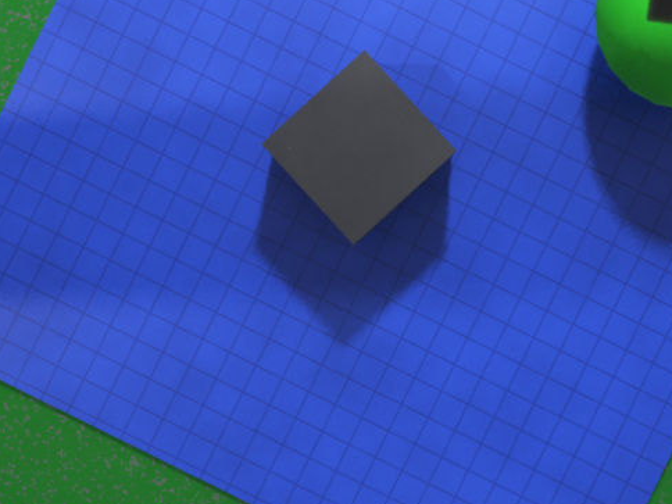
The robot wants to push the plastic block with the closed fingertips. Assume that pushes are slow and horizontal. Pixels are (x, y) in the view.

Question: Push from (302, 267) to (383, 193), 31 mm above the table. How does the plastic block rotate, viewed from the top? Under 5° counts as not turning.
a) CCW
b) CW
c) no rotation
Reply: a
